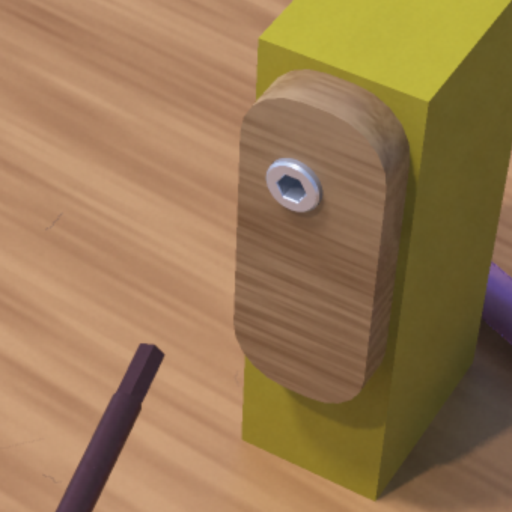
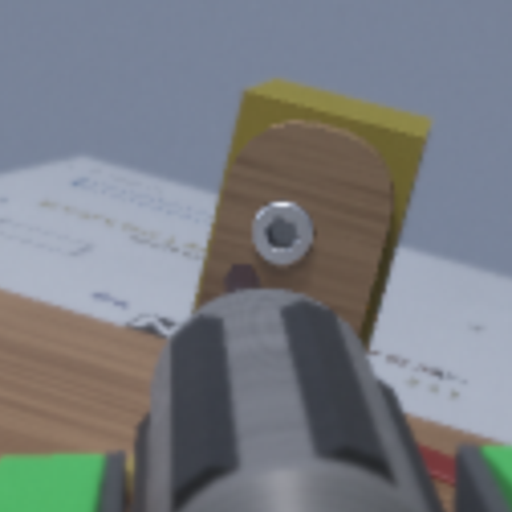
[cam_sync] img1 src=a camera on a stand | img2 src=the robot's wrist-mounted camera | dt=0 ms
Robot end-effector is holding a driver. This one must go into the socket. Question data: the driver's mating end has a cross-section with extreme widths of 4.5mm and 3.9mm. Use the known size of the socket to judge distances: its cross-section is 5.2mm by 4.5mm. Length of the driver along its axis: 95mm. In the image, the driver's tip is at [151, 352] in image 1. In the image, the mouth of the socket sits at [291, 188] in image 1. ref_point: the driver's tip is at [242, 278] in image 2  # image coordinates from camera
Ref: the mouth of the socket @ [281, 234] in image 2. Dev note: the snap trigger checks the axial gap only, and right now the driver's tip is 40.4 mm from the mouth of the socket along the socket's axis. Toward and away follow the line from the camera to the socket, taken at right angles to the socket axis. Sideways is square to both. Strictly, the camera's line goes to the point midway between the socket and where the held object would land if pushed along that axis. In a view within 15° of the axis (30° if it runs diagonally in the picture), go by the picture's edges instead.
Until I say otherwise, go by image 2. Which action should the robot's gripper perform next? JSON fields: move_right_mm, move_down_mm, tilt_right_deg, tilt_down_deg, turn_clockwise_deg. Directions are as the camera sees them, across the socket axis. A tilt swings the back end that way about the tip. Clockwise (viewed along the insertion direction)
{"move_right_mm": 0.1, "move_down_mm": 0.3, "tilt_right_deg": -11, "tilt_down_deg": -5, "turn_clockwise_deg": 14}
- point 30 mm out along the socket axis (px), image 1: [189, 308]
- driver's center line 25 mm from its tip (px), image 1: [87, 484]
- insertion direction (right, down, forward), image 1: [0.54, -0.66, 0.52]
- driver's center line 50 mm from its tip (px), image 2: [264, 412]
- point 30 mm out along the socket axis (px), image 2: [253, 267]
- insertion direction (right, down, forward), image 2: [0.18, -0.31, 0.94]
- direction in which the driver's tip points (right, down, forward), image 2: [-0.01, -0.39, 0.92]
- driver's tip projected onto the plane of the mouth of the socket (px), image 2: [281, 232]
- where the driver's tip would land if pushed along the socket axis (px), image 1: [290, 187]
